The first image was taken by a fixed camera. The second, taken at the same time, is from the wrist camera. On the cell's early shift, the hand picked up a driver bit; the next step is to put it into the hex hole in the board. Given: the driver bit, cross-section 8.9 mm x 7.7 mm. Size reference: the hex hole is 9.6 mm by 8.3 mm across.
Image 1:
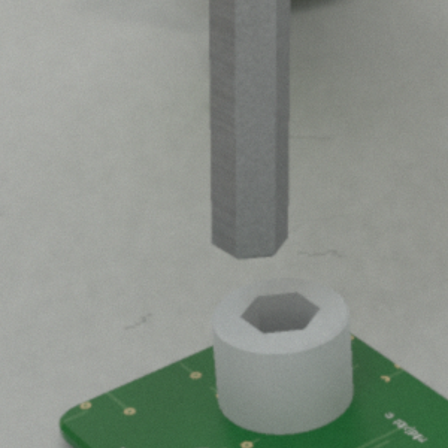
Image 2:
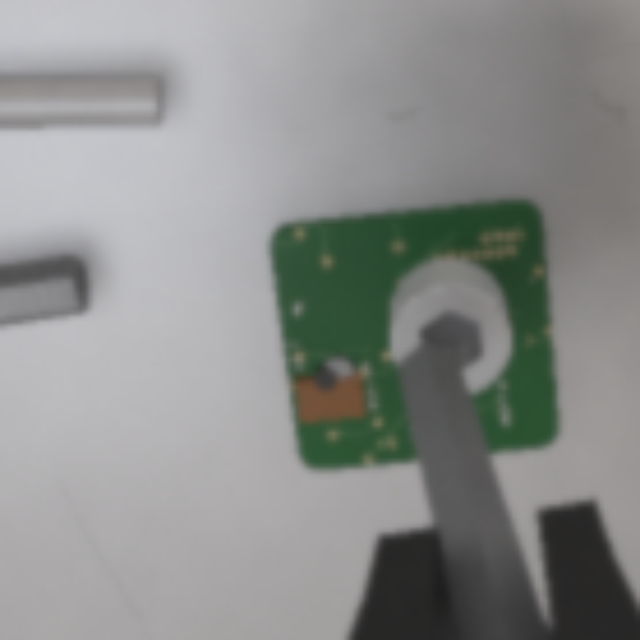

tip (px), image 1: x=250, y=244
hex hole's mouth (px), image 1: x=280, y=312
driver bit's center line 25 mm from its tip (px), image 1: x=249, y=42
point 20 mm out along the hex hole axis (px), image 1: x=270, y=163
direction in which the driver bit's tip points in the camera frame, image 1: [-0.04, 0.90, 0.44]
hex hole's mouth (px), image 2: x=451, y=343
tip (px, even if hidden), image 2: x=428, y=372
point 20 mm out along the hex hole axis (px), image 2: x=458, y=401
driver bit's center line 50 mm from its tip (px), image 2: x=480, y=557
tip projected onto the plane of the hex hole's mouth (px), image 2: x=426, y=343
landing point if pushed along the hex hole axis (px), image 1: x=255, y=321
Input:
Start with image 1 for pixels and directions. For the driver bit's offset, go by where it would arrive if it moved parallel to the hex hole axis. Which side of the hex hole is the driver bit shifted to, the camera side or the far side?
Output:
The camera side, 1.5 mm.
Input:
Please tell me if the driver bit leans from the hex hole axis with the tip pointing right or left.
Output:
left
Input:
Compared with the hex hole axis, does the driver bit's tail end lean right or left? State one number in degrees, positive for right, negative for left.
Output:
4
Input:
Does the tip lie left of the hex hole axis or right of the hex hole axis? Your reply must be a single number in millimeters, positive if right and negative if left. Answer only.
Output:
-3.0
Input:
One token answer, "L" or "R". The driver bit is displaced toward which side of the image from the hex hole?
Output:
L
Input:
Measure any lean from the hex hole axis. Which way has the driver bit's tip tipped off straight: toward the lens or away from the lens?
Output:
Toward the lens, by 2°.
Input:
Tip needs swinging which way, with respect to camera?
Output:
Away from the camera.
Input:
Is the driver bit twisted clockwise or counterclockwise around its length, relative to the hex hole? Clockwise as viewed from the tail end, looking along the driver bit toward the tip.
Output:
counterclockwise
